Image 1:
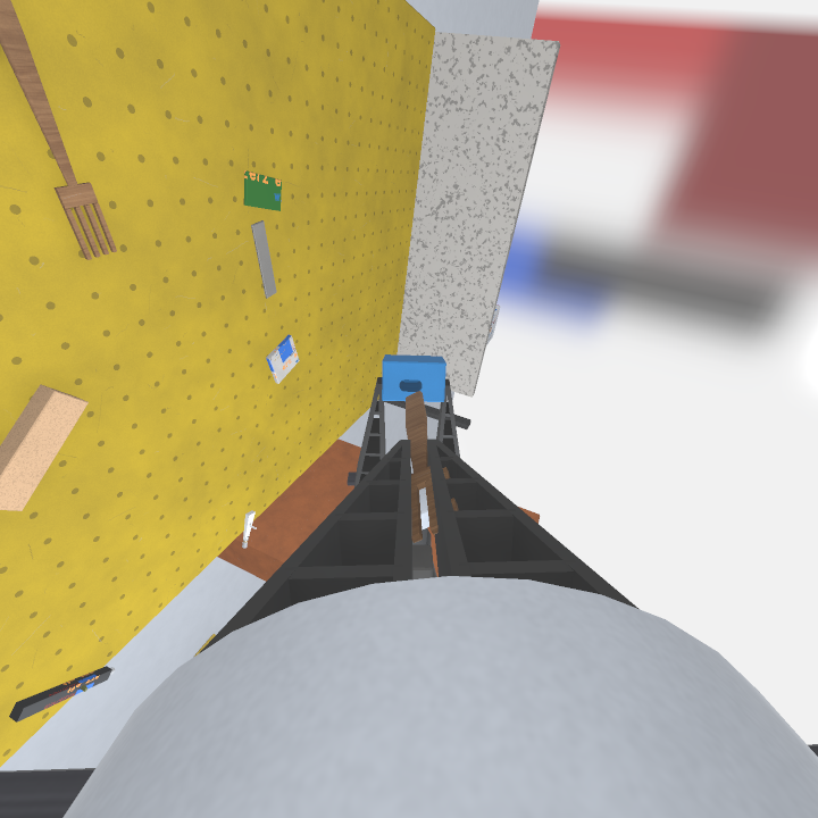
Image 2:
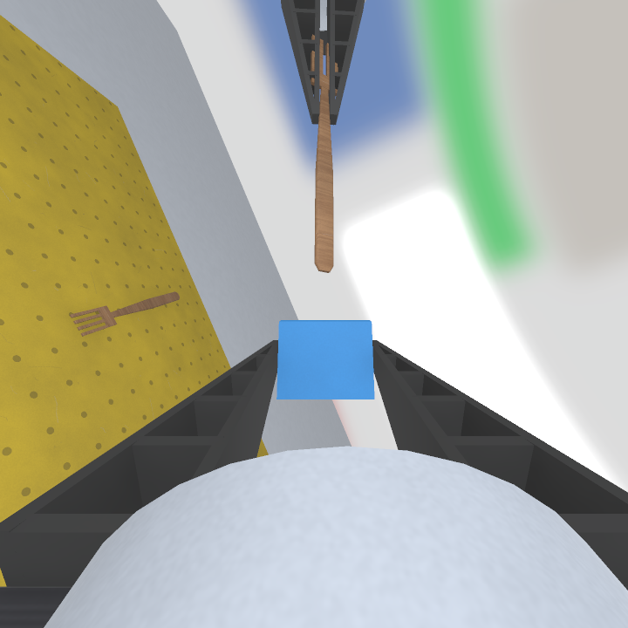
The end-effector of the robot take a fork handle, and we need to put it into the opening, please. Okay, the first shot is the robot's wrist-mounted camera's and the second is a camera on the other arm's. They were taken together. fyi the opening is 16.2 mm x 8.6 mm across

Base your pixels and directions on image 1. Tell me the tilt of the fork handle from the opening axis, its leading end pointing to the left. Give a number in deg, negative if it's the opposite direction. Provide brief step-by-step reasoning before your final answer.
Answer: Leading end at x=413, y=395
50 mm back along its center line: x=415, y=416
If it were straight, that would be at x=415, y=416
The difference has a component of 0.5 px to the right
At about 1.95 px/mm, that's 0.5 / 1.95 = 0.3 mm
Its tail end leans asin(0.3 / 50) = 0° that way
=> 0

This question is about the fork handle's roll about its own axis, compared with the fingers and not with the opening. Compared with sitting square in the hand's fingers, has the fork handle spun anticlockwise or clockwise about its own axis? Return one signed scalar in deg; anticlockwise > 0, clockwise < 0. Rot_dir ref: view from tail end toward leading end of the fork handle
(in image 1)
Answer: 24

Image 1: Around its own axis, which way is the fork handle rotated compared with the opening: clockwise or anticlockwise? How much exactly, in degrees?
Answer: Anticlockwise, 27 deg

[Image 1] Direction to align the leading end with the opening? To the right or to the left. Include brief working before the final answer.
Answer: Leading end at x=413, y=395, opening at x=410, y=385
Gap along the axis ≈ 29.0 mm
Pushed straight in, it lands at x=413, y=385
Its miss has a component of 2.5 px to the right
Scale that way ≈ 1.42 px/mm
Offset = 2.5 / 1.42 = 1.8 mm
=> Left

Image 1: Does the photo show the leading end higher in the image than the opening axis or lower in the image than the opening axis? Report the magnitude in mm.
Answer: Lower, 0.1 mm
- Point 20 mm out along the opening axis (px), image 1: x=410, y=391
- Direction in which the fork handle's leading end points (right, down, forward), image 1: [-0.02, -0.25, 0.97]
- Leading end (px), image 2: x=324, y=271
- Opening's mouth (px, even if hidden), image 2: x=320, y=324
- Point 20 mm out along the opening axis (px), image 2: x=320, y=287
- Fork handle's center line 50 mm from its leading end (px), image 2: x=324, y=189
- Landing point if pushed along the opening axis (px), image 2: x=324, y=324
